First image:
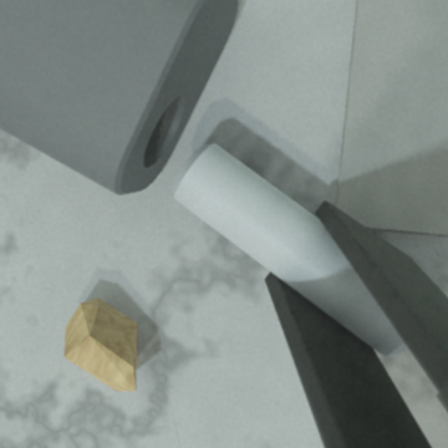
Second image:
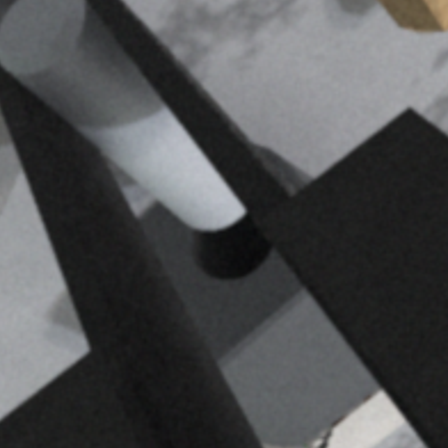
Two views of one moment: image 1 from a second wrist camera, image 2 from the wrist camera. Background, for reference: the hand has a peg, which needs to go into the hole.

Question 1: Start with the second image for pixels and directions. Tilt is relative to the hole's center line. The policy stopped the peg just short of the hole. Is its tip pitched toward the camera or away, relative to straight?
Its tip is pitched away from the camera.
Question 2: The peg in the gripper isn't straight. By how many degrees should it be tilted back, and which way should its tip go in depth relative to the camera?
3°, tip toward the camera
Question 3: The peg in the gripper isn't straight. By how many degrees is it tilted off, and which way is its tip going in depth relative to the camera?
3°, tip away from the camera
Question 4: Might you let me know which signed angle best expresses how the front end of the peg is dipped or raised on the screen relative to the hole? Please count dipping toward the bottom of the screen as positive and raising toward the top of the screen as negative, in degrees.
+7°
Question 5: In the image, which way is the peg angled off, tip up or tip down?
Tip down
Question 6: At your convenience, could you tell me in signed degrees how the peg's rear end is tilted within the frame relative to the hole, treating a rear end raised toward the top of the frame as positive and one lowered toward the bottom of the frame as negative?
+7°
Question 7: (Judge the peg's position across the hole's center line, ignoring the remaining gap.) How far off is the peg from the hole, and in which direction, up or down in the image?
4.7 mm up
